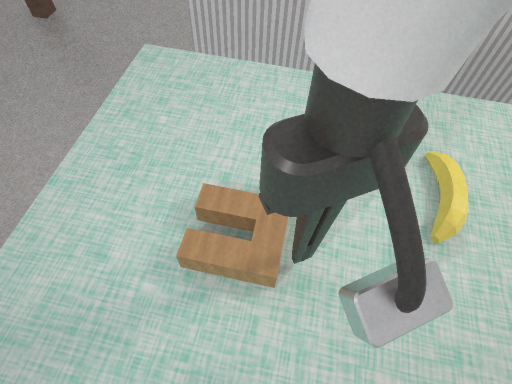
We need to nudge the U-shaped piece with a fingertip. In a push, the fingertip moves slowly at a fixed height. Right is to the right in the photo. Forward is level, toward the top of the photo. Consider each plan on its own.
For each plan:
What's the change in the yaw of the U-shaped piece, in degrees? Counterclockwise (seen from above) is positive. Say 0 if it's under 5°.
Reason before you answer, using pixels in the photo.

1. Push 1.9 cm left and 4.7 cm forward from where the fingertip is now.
Center of mass: (240, 233)
Path: (301, 258) to (279, 215)
Looking along the push, its line passes 4.5 cm right of the center of mass.
Pushing on the right turns it counterclockwise.
Answer: 19

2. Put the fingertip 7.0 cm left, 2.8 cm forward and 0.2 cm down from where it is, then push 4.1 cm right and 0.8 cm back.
Center of mass: (240, 233)
Path: (229, 231) to (270, 239)
The line of the push goes through the center of mass.
That leaves almost no lever to turn it.
Answer: 0
